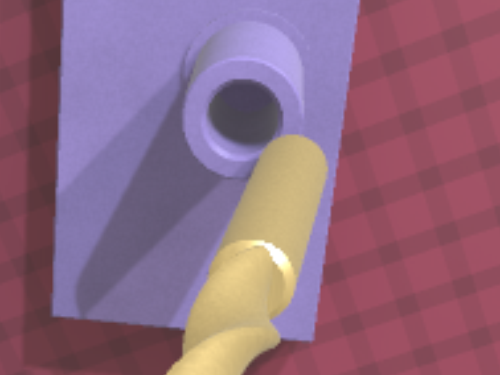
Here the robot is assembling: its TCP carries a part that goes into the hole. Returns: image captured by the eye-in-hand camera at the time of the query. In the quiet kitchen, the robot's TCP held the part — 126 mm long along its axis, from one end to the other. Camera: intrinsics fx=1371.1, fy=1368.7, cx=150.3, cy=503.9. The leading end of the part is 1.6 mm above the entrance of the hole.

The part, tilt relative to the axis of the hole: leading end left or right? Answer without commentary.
Right
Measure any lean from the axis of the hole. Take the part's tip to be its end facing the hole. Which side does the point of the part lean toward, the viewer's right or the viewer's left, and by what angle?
The viewer's right, 5°
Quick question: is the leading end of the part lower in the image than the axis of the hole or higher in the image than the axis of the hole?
Lower
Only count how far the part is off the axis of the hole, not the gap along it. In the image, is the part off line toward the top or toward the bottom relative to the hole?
Toward the bottom
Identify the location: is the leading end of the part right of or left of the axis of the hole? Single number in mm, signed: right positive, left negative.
9
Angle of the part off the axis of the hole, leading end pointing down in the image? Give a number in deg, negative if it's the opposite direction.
0
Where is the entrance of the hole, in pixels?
x=241, y=120
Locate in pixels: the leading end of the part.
x=292, y=167
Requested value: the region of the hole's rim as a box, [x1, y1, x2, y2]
[205, 83, 278, 156]
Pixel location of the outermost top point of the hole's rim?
x=243, y=83
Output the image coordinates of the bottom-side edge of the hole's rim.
x=240, y=156
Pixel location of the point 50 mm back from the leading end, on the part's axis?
x=256, y=268
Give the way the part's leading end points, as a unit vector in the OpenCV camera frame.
[0.19, -0.48, 0.85]
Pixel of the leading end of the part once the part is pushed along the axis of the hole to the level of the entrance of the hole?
x=293, y=165
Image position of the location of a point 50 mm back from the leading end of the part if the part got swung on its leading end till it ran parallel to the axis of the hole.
x=291, y=268
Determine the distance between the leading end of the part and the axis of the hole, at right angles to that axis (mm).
11 mm
